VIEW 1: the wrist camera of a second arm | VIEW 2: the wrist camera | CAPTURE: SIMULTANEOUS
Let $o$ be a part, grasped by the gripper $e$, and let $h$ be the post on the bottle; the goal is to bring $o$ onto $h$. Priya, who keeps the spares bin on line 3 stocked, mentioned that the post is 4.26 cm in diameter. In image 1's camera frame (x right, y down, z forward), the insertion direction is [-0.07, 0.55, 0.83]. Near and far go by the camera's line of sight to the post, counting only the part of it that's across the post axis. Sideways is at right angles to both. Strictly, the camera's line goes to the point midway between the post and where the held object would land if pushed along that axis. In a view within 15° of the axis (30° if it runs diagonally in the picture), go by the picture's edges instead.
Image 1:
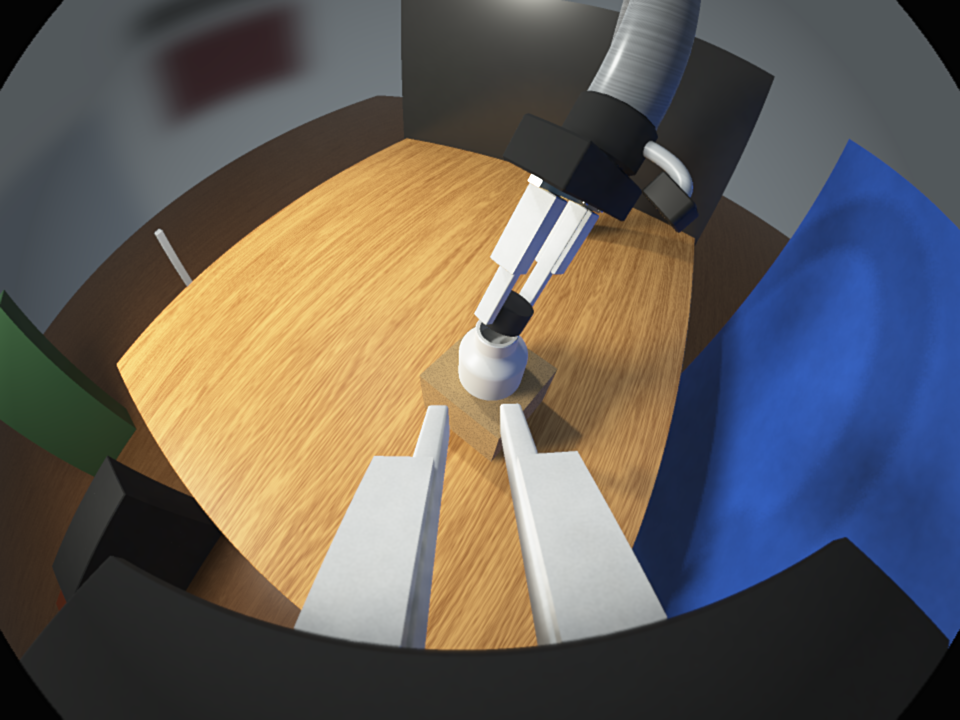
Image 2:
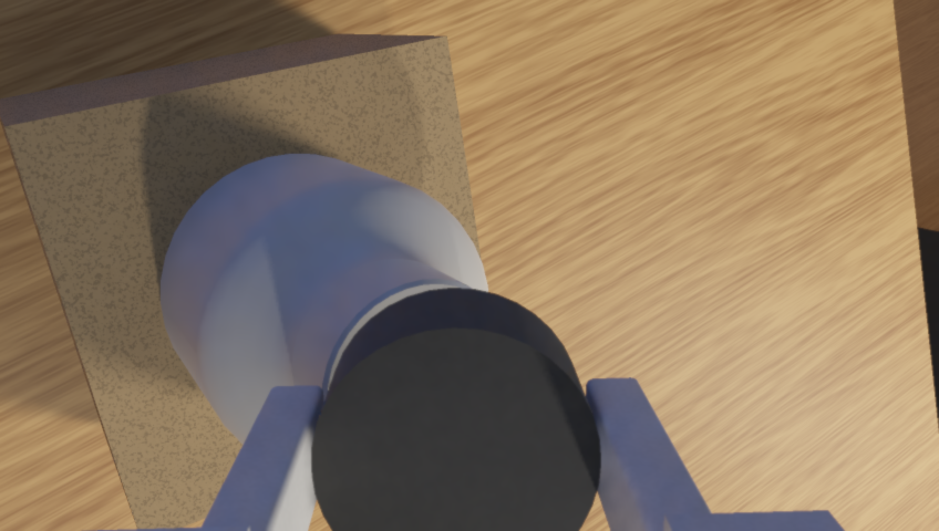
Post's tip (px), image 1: (497, 329)

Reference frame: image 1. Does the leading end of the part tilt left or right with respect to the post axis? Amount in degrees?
Left, 18 deg

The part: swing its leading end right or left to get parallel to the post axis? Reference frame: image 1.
Right
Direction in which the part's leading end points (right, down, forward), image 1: [-0.42, 0.71, 0.56]
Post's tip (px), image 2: (424, 383)
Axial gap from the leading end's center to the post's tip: 13 mm
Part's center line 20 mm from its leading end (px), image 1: (509, 303)
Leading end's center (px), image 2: (455, 407)
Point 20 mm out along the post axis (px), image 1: (500, 315)
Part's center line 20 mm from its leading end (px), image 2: (456, 456)
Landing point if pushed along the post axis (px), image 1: (497, 329)
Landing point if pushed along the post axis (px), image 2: (424, 383)
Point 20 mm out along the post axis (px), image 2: (473, 421)

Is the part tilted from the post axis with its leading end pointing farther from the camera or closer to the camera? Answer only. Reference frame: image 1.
Closer

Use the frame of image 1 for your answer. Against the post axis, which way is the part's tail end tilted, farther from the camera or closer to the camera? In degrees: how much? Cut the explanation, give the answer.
Farther, 21 deg
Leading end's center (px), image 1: (499, 320)

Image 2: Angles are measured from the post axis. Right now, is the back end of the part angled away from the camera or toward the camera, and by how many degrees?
Toward the camera, 21 degrees

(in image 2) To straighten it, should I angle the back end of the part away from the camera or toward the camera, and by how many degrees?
Away from the camera, 21 degrees
